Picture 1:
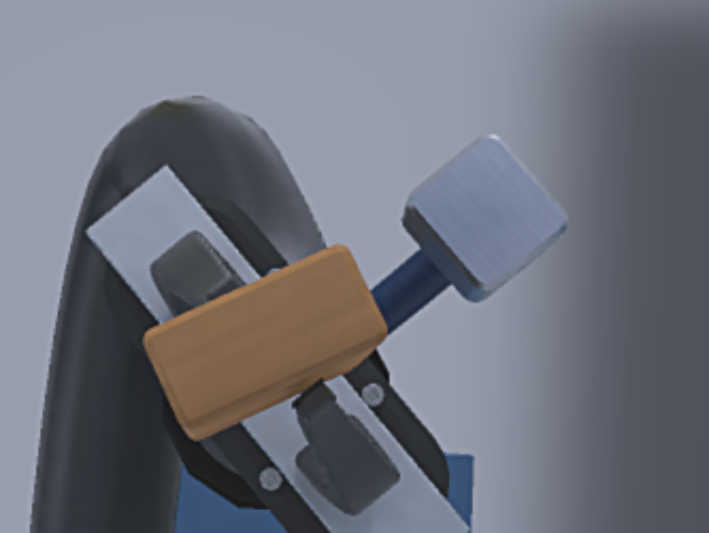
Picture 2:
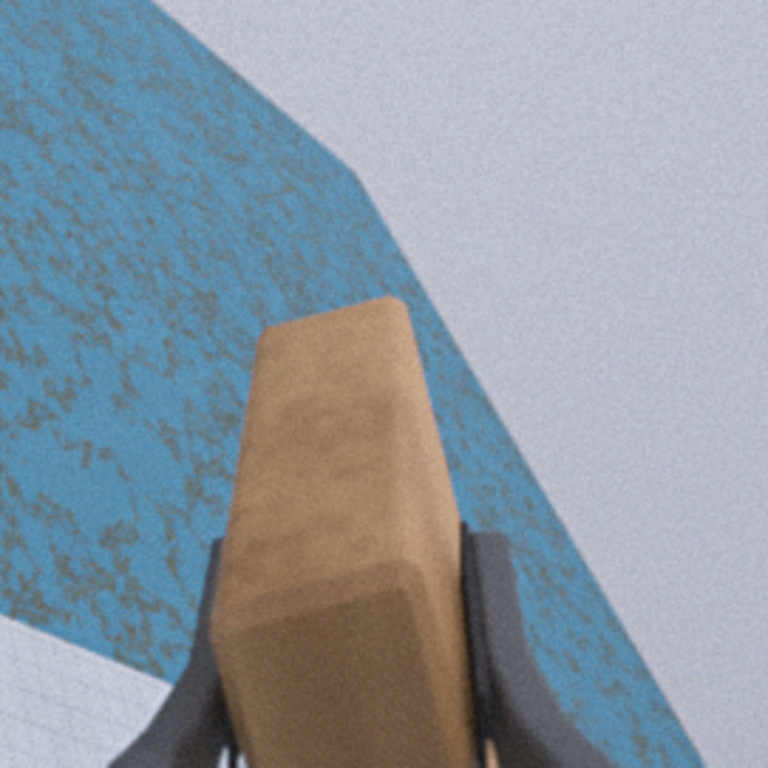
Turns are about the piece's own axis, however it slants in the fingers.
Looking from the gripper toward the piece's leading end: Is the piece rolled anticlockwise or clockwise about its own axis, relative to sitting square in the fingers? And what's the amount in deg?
Anticlockwise, 15°
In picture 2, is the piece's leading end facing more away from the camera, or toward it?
Away
